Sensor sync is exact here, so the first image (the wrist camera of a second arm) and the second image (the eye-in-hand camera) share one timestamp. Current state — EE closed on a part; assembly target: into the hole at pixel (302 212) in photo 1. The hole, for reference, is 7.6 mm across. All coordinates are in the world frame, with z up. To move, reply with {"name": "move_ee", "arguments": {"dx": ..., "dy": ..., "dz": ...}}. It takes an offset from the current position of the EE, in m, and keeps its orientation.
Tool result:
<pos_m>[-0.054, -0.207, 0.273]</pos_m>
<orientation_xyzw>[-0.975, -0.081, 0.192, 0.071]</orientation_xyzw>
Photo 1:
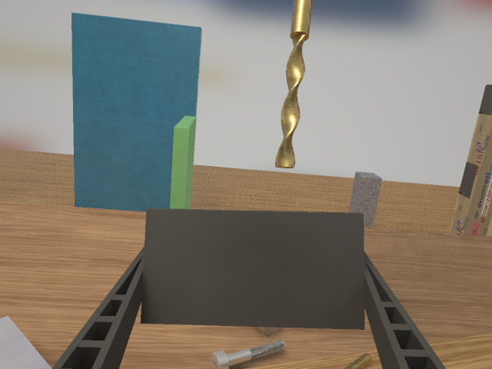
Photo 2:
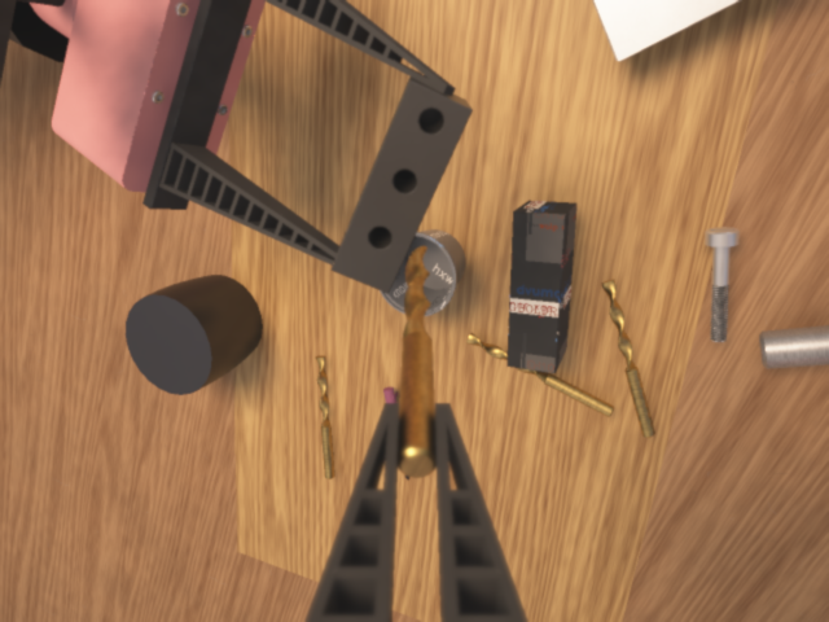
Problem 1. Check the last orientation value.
[-0.975, -0.081, 0.192, 0.071]
